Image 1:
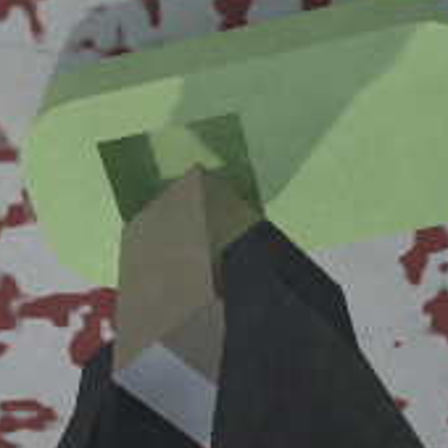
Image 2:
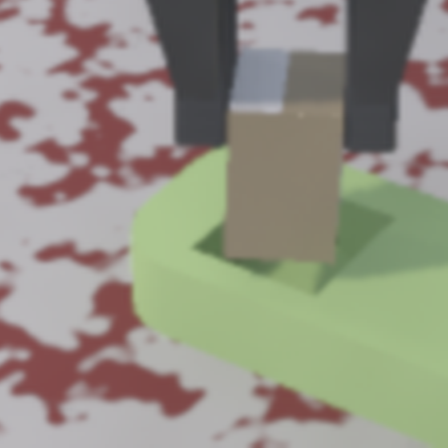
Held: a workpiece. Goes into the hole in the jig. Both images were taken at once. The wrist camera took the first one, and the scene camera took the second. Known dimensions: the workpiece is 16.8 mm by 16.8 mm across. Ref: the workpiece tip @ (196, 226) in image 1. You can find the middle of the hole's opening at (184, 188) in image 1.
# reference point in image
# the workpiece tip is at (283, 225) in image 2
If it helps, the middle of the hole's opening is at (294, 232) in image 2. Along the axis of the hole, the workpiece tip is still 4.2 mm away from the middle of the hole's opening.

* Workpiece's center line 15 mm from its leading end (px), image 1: (204, 302)
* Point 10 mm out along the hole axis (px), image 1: (184, 231)
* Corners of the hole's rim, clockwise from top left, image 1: (95, 143), (238, 111), (270, 231), (135, 259)
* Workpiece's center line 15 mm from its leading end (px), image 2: (287, 142)
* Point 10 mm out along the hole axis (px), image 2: (293, 177)
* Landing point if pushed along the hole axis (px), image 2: (283, 248)
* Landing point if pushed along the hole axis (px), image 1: (196, 208)

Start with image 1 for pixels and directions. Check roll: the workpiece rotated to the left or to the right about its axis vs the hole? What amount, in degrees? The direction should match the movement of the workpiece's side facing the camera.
29.5 deg left

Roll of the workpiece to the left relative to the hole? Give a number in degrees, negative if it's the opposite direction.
+29.5

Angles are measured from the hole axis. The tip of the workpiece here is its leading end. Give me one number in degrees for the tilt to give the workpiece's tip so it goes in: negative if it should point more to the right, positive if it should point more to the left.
-3.6°

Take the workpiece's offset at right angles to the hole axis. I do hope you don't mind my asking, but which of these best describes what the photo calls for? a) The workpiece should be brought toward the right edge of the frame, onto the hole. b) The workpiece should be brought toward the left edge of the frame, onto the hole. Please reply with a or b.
b

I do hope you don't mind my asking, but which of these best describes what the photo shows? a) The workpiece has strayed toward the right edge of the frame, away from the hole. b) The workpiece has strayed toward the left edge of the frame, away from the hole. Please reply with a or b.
a

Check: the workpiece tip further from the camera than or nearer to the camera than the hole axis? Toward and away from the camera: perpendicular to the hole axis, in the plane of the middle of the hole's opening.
Further

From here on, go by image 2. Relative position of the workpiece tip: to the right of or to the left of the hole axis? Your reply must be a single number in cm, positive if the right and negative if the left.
-0.2

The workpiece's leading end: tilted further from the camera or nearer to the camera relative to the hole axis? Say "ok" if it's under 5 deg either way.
ok

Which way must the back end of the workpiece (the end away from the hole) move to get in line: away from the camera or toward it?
Away from the camera
